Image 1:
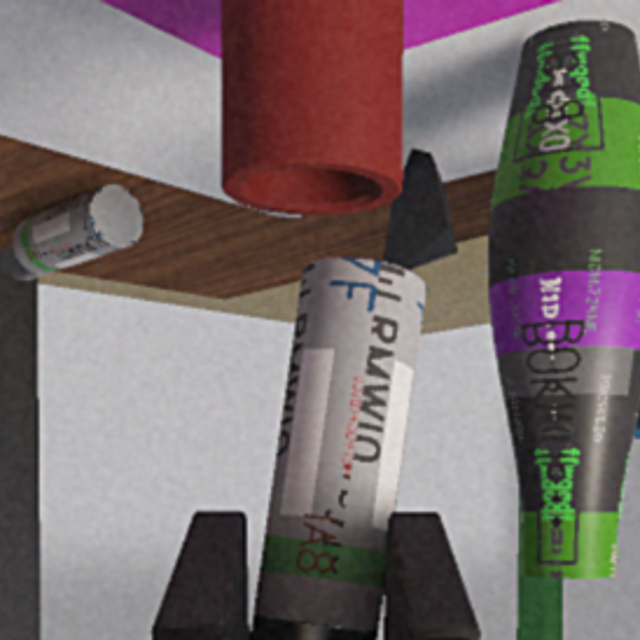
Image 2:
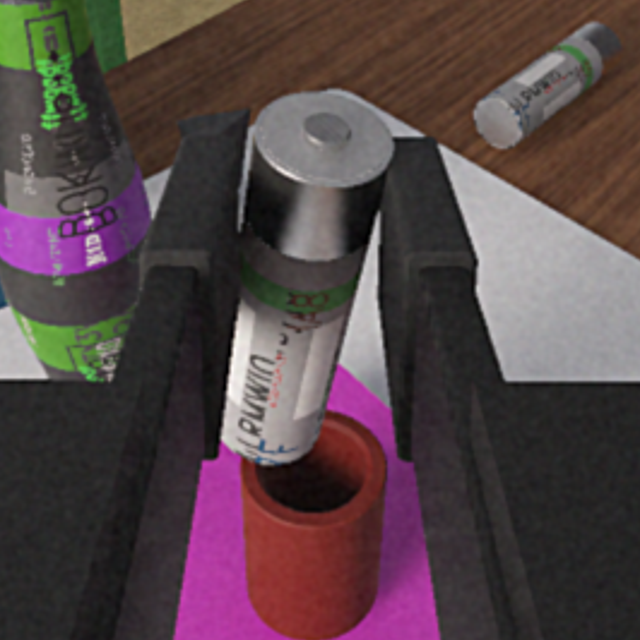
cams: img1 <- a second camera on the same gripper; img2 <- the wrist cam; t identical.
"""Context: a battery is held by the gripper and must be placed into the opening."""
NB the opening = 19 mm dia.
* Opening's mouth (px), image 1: [311, 191]
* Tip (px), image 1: [364, 278]
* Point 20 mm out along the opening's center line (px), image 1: [311, 330]
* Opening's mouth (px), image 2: [313, 464]
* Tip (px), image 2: [268, 418]
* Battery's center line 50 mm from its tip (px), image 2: [309, 215]
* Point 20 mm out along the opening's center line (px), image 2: [314, 389]
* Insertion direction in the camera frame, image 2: [-0.01, 0.78, 0.62]
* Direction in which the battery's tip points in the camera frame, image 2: [-0.15, 0.71, 0.69]
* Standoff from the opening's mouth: 12.4 mm
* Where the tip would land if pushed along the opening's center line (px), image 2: [269, 463]
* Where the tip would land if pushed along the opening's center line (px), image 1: [365, 192]
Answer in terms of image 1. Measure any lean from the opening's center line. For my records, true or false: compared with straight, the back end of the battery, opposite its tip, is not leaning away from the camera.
True
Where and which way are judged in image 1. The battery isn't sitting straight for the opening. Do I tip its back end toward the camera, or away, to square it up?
Away
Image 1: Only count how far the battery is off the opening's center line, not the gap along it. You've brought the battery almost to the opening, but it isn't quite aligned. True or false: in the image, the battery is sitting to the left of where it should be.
False
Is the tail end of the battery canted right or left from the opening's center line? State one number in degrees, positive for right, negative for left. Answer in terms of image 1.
-8
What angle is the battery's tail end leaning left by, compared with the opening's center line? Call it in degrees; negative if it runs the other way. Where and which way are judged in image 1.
8
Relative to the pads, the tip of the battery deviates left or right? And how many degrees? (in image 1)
Right, 8°
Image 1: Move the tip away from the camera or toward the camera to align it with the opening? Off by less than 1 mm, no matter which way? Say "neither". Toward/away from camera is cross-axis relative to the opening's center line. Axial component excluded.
neither
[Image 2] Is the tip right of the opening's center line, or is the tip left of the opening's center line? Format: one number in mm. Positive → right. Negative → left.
-7.8
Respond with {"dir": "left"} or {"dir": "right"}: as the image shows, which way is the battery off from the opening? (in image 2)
{"dir": "left"}
